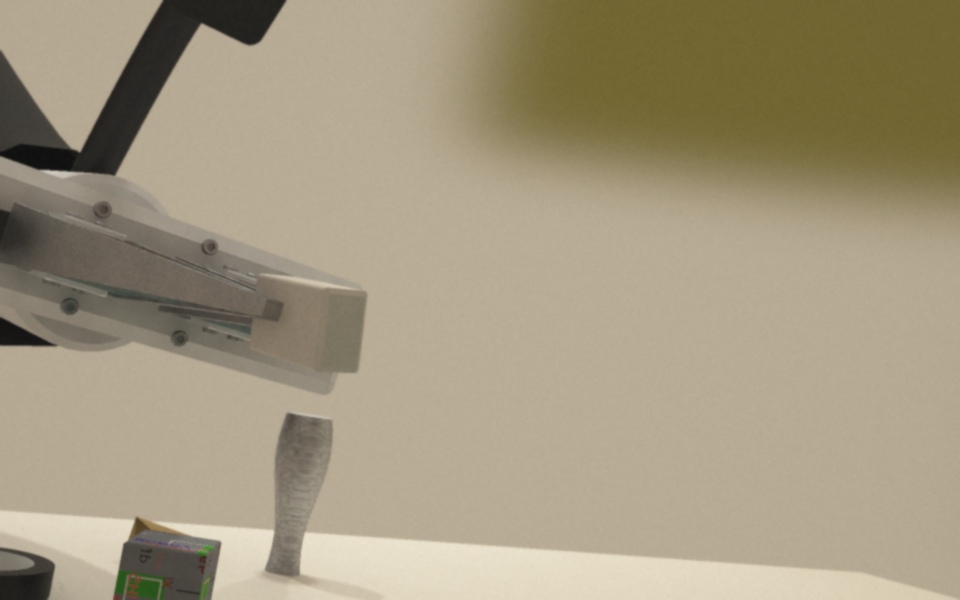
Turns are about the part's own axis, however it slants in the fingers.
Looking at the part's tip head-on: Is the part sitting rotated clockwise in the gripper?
No

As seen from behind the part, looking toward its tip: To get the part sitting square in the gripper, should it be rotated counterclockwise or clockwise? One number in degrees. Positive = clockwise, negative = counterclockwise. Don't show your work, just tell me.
-13
